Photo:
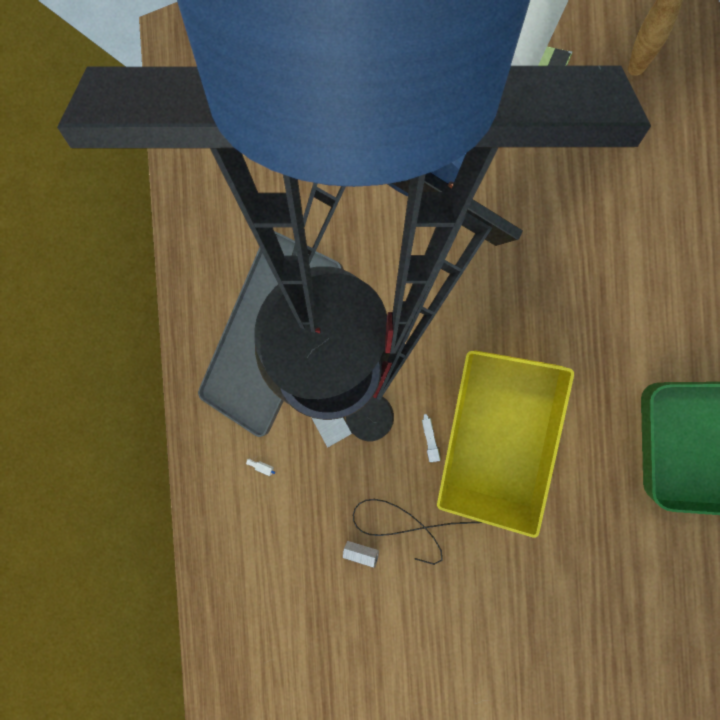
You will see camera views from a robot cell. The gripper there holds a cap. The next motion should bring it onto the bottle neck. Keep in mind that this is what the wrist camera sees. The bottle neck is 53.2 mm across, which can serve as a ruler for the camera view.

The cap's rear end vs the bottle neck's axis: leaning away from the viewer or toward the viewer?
away
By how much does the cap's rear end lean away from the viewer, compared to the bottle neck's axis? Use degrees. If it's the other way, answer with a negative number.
7.9
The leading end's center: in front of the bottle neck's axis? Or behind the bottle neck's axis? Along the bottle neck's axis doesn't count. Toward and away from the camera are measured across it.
in front
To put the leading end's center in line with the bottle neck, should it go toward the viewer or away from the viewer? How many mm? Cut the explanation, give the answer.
away, 26 mm
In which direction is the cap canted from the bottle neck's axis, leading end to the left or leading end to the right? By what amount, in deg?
left, 17.4°
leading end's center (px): (318, 330)
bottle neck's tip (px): (329, 373)
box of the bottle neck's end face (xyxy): [277, 324, 379, 418]
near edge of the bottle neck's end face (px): (323, 324)
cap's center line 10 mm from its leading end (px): (326, 338)
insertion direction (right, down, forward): [-0.10, -0.36, 0.93]
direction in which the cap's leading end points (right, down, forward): [-0.40, -0.43, 0.81]
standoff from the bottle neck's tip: 10 mm
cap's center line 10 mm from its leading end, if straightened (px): (319, 336)
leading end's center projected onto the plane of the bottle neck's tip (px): (318, 324)
